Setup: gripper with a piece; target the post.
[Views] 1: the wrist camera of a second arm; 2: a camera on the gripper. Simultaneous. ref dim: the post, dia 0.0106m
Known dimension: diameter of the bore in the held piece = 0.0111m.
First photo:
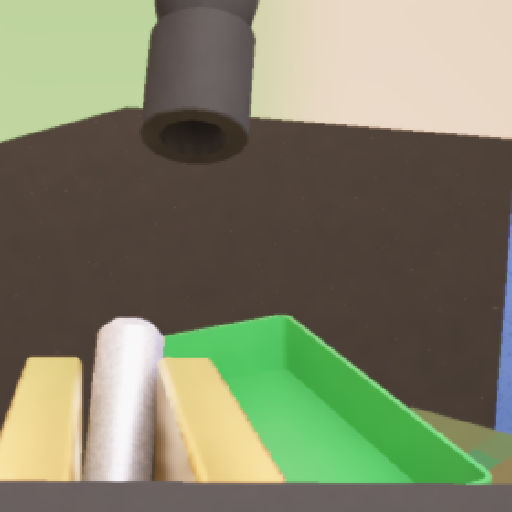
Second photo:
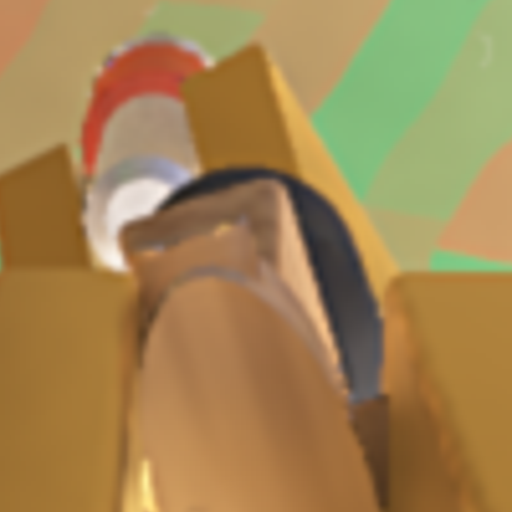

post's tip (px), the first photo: (132, 325)
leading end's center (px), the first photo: (193, 138)
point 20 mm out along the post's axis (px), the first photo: (143, 211)
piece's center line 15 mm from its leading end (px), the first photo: (201, 57)
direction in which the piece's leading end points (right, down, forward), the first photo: [-0.10, 0.96, -0.24]
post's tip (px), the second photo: (146, 220)
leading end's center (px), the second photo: (245, 282)
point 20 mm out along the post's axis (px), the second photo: (142, 257)
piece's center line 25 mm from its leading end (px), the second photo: (251, 344)
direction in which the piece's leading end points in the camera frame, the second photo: [0.00, -0.24, 0.97]
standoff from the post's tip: 32.0 mm
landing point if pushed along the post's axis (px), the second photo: (239, 220)
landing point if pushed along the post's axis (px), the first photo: (177, 321)
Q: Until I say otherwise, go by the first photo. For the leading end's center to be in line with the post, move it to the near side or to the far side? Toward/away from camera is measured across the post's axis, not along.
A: far side
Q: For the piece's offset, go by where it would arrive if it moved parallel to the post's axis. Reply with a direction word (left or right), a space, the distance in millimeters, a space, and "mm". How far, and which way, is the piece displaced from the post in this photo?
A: right 7.1 mm
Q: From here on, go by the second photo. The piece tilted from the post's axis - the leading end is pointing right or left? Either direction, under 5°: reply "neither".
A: neither
